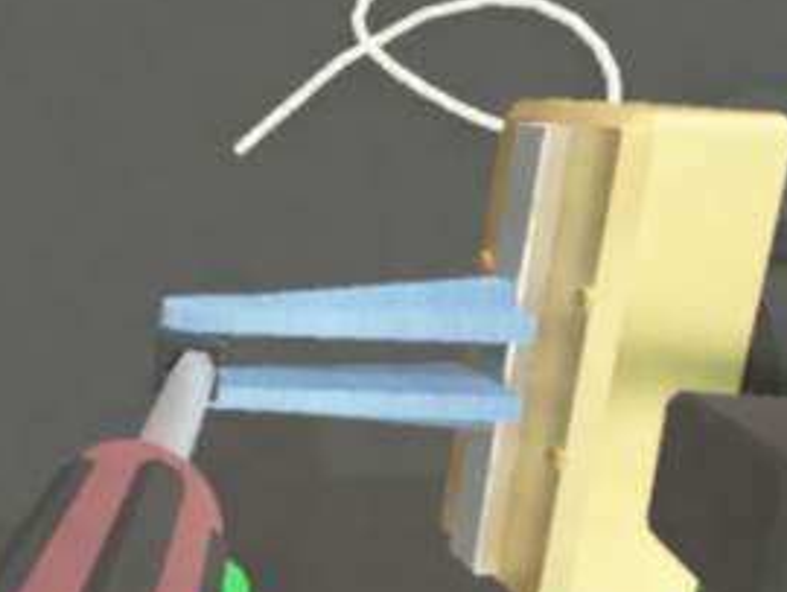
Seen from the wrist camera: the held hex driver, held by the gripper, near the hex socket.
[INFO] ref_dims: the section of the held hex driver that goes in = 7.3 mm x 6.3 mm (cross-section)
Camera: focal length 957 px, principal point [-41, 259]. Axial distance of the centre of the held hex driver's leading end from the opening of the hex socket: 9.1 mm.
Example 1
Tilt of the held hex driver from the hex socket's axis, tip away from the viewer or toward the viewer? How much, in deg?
4° away
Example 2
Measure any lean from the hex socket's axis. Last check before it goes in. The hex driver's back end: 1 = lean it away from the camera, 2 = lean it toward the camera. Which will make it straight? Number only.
1
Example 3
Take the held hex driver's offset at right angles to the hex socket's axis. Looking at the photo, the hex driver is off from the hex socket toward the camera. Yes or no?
Yes
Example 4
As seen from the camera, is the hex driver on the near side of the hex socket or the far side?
near
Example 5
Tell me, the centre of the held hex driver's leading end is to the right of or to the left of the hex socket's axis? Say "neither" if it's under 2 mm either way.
neither
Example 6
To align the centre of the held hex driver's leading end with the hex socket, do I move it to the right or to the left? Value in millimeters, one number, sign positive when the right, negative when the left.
-1.5
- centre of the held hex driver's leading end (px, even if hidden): [195, 368]
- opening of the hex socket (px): [186, 371]
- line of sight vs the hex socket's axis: 18°
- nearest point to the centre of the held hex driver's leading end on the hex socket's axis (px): [183, 385]
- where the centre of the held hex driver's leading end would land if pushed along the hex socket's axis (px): [198, 354]
